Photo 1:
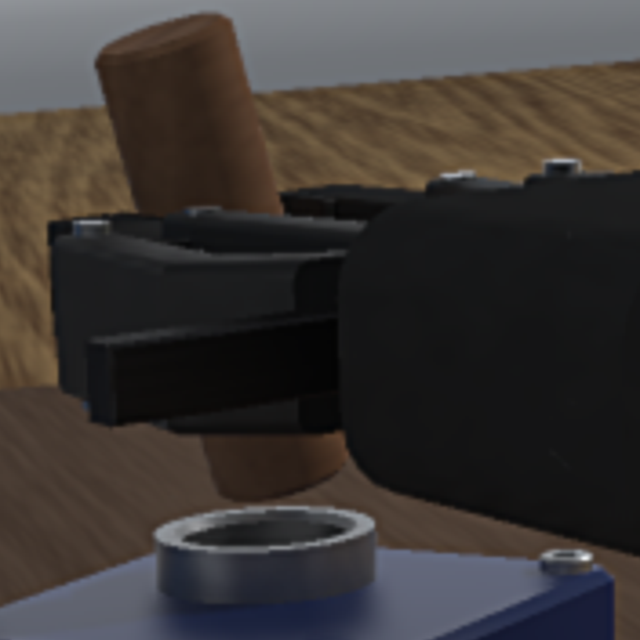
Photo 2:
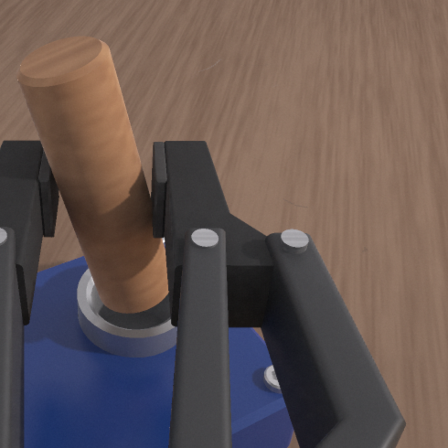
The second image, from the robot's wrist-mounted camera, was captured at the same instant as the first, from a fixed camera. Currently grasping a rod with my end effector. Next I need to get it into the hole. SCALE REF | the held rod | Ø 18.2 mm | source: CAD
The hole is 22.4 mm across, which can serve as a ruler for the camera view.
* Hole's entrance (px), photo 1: x=263, y=528
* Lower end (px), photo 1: x=283, y=479
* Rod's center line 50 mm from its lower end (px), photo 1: x=185, y=125
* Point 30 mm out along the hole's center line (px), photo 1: x=255, y=310
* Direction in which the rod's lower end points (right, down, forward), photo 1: [0.32, 0.90, 0.31]
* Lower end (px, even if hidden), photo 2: x=136, y=287
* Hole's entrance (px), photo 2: x=134, y=291
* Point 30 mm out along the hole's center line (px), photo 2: x=136, y=199
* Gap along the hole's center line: 7.5 mm
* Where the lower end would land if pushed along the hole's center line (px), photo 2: x=135, y=308
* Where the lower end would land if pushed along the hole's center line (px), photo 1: x=285, y=534

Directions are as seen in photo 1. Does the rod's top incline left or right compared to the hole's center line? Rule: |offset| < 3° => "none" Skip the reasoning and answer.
Left

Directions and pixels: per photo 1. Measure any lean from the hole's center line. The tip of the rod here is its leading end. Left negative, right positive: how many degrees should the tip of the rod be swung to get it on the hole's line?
-12°

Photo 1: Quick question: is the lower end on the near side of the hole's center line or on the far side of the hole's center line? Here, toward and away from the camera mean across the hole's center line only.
Near side

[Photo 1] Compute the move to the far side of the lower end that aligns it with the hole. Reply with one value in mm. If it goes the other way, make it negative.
+4.8

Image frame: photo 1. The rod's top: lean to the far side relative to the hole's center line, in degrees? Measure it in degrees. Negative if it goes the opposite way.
-6
